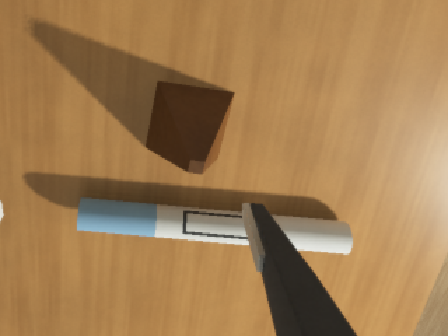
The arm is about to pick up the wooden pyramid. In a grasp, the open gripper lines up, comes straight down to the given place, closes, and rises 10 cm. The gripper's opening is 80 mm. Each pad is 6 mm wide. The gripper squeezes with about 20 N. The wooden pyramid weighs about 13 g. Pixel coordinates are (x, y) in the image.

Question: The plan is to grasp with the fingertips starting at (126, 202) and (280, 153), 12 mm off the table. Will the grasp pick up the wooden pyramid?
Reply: No.
